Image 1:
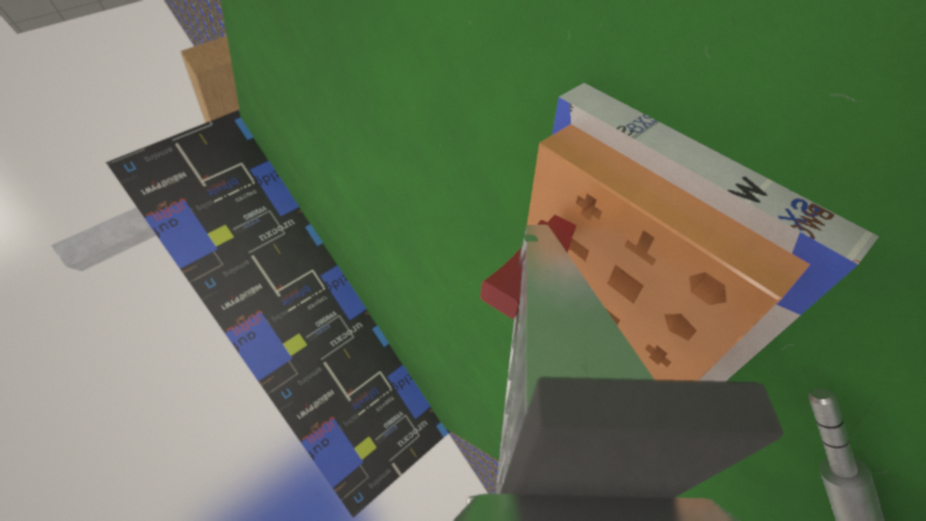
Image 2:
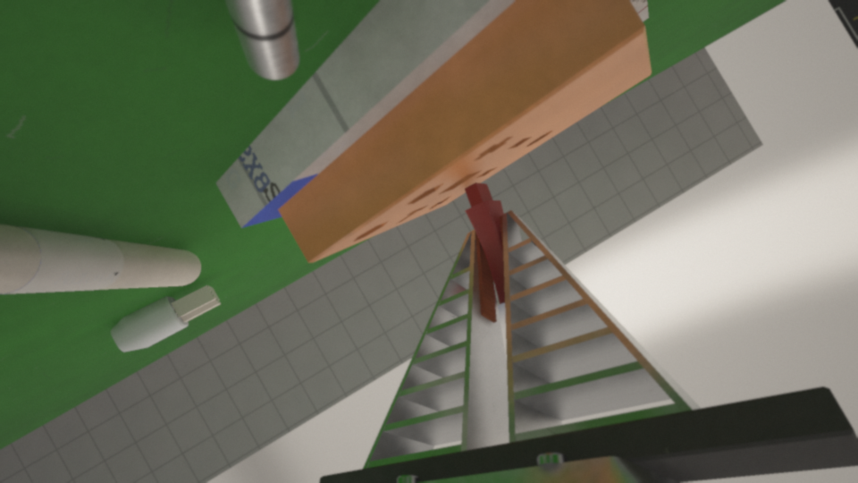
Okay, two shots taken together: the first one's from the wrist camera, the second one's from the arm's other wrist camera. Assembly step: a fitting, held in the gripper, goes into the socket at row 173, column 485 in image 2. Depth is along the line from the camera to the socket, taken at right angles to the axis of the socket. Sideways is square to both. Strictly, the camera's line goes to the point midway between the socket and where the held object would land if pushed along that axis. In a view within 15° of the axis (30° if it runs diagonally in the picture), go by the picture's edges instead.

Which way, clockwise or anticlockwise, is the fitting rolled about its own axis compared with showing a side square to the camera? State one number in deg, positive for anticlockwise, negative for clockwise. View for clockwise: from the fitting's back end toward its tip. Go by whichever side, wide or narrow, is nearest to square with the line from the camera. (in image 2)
25
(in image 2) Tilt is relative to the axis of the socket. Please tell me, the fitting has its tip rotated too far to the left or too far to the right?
Too far to the right.
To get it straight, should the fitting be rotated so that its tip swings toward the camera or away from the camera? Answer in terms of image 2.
Toward the camera
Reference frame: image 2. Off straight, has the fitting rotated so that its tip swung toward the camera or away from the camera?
Away from the camera
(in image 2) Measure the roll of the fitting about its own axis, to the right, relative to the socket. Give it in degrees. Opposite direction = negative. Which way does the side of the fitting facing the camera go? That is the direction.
0
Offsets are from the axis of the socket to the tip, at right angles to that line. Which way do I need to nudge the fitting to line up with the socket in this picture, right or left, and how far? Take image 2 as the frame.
Right, 4.6 mm
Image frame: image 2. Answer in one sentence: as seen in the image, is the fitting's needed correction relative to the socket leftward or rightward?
Its needed correction is rightward.
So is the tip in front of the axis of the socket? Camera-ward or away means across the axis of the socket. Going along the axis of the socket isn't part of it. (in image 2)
no
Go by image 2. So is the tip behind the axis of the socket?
yes
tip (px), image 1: (564, 224)
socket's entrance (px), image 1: (576, 248)
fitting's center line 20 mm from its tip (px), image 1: (531, 261)
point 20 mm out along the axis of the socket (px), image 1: (533, 281)
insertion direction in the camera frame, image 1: [0.75, -0.51, 0.41]
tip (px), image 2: (475, 185)
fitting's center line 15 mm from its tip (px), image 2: (492, 229)
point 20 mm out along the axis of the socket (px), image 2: (519, 231)
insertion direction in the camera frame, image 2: [-0.50, -0.86, 0.02]
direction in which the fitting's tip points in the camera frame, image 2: [-0.33, -0.93, 0.16]
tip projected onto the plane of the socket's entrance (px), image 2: (473, 182)
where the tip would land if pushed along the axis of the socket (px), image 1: (566, 222)
